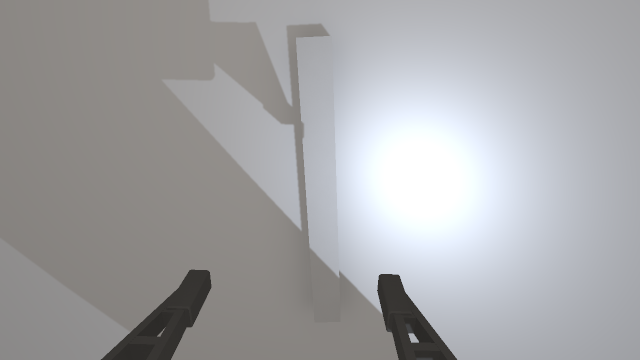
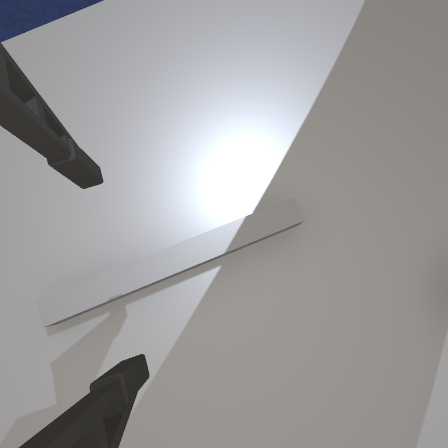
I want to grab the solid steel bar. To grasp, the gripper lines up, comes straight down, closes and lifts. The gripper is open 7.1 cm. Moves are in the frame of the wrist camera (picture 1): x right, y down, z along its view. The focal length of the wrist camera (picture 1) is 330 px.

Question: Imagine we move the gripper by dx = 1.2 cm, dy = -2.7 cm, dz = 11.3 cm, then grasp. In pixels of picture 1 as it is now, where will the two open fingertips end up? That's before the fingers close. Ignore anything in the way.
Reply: (275, 199) and (367, 201)

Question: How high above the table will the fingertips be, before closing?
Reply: 0.8 cm

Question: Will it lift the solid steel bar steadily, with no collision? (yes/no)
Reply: yes

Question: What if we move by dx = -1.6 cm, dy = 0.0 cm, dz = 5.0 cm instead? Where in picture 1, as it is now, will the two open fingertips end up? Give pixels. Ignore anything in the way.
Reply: (211, 253) and (335, 255)

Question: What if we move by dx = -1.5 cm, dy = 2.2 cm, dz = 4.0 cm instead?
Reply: (207, 297) and (336, 300)
